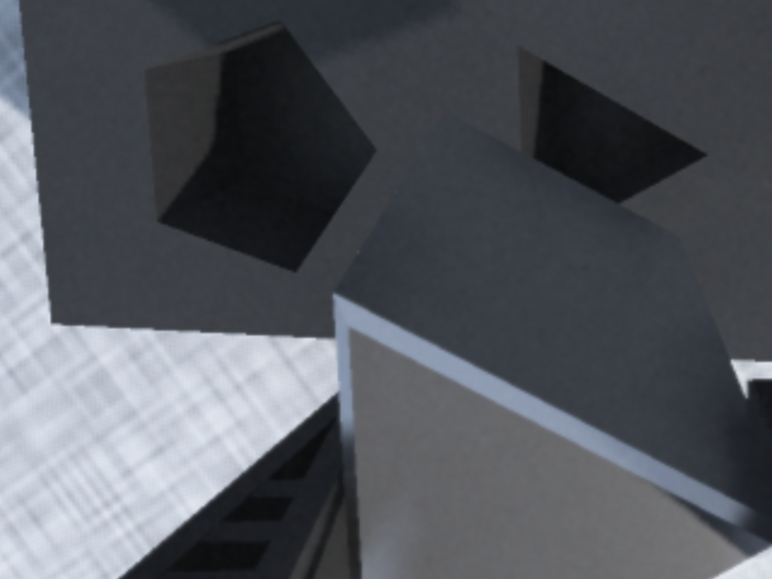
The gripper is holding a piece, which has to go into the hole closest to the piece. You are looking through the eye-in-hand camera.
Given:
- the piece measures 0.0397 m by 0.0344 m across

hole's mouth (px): [582, 153]
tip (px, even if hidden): [527, 237]
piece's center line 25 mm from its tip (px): [522, 292]

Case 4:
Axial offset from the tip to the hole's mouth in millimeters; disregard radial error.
Unclear from nearly end-on: probably 27 to 48 mm. A side view would settle it.
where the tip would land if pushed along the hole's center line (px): [570, 181]

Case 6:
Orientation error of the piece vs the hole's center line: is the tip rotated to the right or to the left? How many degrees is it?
11 degrees left

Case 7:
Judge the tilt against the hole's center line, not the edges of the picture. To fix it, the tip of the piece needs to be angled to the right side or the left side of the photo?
It needs to be angled to the right side.

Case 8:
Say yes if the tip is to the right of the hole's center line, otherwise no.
no

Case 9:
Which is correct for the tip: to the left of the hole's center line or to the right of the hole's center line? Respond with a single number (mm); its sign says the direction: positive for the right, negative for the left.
-2.1

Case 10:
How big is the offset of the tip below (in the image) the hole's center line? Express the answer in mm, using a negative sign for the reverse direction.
5.4
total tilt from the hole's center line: 11 degrees
